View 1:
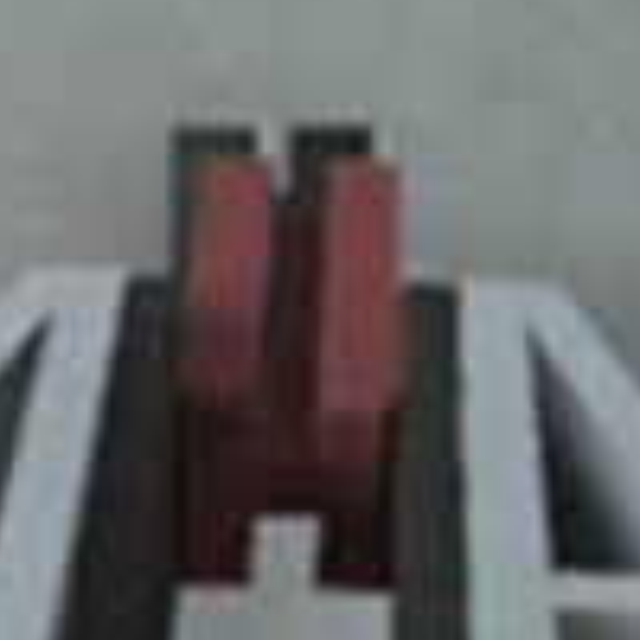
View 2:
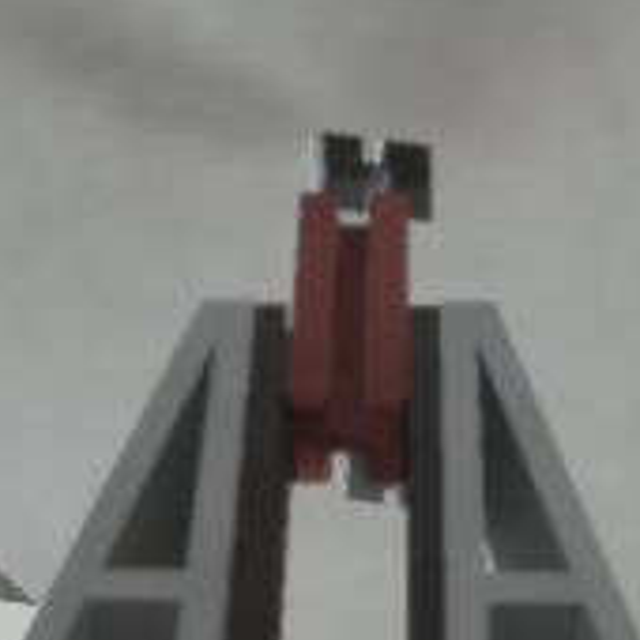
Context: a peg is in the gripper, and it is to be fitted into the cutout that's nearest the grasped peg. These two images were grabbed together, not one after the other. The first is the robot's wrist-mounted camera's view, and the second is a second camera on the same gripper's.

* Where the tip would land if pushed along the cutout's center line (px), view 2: (369, 177)
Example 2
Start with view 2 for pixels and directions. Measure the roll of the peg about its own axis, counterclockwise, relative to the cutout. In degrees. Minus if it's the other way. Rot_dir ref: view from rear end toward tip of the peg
0
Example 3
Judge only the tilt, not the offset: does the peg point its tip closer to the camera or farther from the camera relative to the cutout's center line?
Farther
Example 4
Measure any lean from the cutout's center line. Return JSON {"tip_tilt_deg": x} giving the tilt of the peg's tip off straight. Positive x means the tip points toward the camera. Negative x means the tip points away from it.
{"tip_tilt_deg": -18}
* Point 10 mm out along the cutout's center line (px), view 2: (347, 276)
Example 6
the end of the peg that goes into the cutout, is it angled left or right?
left
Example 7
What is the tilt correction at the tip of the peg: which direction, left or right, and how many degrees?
Right, 7°
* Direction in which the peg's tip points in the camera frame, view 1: [0.05, -0.25, 0.97]
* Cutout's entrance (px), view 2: (372, 177)
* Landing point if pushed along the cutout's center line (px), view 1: (281, 233)
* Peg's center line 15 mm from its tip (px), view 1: (292, 383)
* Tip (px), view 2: (355, 232)
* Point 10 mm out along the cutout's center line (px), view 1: (311, 253)
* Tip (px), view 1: (301, 244)
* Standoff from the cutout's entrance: 6 mm
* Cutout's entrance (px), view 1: (276, 232)
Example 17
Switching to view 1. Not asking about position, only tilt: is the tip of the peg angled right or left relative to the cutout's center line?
Right
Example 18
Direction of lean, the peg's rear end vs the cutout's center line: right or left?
Left
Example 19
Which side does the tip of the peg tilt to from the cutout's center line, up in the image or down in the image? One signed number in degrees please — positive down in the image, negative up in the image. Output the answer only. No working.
-16
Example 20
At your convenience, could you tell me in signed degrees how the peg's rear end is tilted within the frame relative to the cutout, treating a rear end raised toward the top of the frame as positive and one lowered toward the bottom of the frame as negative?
-16°
